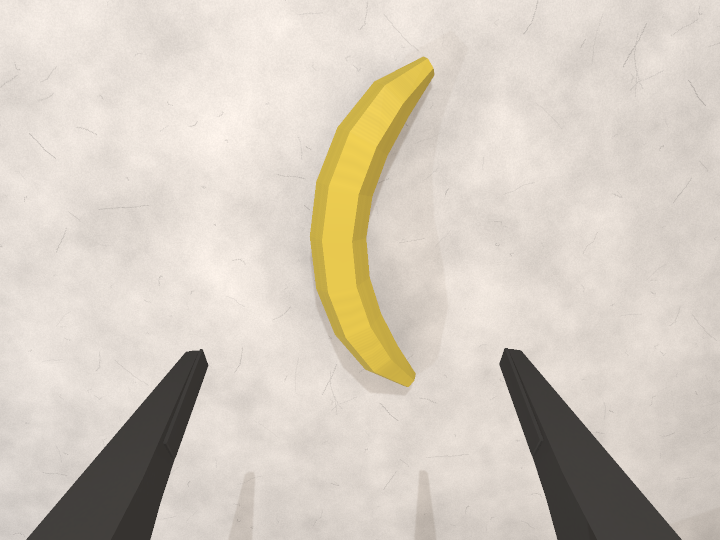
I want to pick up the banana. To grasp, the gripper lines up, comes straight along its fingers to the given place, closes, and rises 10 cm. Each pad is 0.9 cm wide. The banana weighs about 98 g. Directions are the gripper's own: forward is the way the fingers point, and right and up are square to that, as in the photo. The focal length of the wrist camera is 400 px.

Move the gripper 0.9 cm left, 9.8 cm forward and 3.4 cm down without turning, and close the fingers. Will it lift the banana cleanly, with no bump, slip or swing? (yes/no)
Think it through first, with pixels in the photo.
Open fingertips: (252, 263) and (424, 263)
Their height above the table: 0.8 cm
Way in: clear.
The fingers overlap it by 2.3 cm from their tips.
Width at the pads: 3.1 cm
Once gripped, the pads press on it about 5° from head-on.
Weight: about 98 g
Center of mass: (358, 237)
The pads can hold that.
Answer: yes
